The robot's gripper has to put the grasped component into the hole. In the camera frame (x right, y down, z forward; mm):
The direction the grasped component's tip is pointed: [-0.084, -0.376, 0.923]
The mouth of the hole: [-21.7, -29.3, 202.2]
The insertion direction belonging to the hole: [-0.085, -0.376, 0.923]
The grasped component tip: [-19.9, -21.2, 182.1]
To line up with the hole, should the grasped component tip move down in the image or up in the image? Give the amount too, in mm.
Down, 0.1 mm

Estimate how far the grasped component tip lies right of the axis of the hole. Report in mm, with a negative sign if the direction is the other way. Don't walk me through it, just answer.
-0.1

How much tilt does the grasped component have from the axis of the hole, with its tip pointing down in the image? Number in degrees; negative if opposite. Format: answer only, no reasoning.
0
